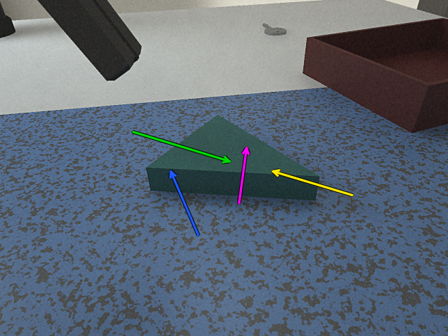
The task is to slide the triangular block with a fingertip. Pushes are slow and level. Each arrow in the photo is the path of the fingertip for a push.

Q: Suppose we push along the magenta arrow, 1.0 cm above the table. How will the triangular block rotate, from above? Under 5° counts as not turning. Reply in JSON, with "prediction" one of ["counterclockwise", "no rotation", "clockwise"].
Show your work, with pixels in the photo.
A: The push goes from (239, 203) to (246, 148).
In the photo, it goes mostly up.
The center of mass is at (225, 160).
The push's line passes right of the center of mass.
Pushing up, right of the center of mass, turns it counterclockwise.
Answer: {"prediction": "counterclockwise"}
